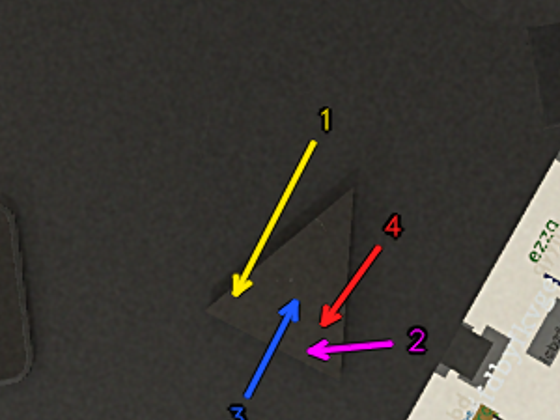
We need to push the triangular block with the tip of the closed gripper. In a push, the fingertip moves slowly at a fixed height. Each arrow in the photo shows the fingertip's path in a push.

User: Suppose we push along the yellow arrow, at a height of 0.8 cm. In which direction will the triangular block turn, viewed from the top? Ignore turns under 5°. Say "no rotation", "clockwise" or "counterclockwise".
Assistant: counterclockwise
